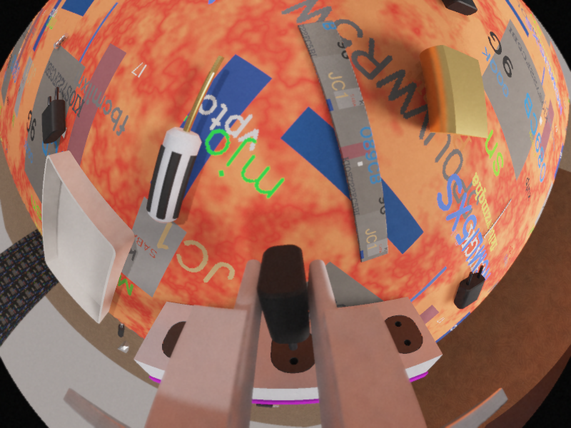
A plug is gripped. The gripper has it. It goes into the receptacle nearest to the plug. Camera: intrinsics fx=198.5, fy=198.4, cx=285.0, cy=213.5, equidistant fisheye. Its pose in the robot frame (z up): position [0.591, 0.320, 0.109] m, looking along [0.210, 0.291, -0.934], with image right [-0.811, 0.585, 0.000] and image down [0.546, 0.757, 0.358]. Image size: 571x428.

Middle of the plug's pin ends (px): (292, 333)
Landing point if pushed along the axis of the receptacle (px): (293, 356)
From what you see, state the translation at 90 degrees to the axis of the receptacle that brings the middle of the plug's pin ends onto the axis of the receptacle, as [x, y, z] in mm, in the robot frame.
[-0.4, 0.2, -6.0]
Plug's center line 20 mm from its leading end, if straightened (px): (292, 310)
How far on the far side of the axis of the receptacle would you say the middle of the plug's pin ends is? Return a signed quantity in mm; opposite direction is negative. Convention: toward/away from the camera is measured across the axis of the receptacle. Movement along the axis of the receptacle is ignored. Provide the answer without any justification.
-6
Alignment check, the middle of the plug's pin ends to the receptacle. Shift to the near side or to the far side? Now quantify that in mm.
6 mm to the far side
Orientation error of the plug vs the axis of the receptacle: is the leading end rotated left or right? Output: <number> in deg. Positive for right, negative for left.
5
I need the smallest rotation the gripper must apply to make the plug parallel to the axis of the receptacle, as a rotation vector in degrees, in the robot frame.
[0, 0, -5]
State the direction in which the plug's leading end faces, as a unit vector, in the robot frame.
[0.49, 0.87, 0.00]
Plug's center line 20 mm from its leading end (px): (289, 310)
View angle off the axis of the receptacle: 30°
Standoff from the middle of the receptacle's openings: 29 mm
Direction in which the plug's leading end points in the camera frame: [0.12, 0.93, 0.35]
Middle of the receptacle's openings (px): (293, 349)
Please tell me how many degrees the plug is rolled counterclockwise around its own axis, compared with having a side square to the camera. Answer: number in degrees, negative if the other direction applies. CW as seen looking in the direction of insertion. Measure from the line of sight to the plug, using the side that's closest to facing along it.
-6
